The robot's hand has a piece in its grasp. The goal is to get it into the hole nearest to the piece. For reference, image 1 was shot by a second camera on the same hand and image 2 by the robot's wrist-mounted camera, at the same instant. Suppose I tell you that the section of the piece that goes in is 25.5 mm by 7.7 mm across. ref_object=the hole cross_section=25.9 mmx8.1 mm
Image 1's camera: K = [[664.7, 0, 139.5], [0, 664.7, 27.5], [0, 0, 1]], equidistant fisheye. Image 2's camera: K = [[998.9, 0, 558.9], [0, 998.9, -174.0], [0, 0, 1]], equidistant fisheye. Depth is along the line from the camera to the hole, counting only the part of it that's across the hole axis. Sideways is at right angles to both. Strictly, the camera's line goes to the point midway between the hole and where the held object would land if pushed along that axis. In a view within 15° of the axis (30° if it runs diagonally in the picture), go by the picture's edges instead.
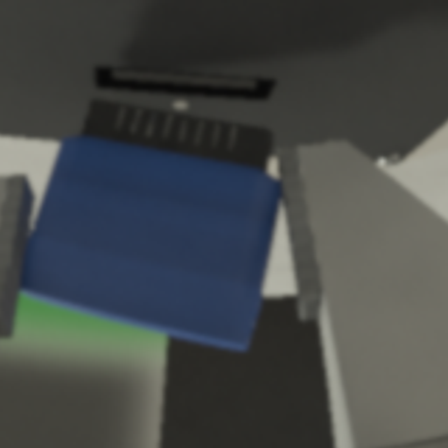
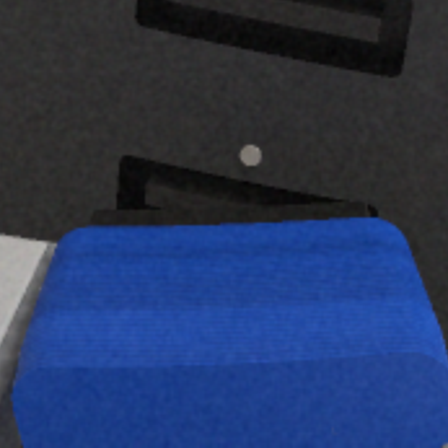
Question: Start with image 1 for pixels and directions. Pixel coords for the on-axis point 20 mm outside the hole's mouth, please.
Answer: [177, 221]

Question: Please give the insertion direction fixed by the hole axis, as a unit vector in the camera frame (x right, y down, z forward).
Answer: [0.07, -0.87, 0.49]

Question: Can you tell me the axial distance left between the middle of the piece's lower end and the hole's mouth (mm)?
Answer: 6.1 mm

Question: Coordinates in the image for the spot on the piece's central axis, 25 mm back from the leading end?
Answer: [135, 298]

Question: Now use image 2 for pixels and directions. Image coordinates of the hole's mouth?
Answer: [243, 218]

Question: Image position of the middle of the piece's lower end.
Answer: [231, 243]

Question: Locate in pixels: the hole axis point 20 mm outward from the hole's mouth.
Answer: [200, 314]

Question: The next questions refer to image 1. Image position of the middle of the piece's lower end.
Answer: [182, 124]

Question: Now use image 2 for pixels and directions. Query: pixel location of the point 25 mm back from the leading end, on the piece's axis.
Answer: [234, 399]

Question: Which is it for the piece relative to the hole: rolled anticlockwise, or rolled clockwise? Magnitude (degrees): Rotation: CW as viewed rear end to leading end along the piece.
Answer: anticlockwise, 11°

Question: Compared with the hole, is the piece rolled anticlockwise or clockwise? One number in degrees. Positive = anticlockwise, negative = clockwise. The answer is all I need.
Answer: 11

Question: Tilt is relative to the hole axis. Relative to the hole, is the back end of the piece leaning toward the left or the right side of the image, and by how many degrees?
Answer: Toward the right side, 10 degrees

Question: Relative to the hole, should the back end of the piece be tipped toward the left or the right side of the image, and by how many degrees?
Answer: Toward the left side, 10 degrees

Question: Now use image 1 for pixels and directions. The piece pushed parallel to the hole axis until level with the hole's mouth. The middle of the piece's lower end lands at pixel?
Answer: [184, 84]

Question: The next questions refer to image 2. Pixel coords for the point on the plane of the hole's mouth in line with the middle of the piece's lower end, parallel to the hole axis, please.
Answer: [243, 218]

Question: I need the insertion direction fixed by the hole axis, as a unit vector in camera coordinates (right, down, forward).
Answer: [-0.12, -0.01, 0.99]

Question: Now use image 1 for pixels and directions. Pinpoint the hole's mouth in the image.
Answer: [184, 84]
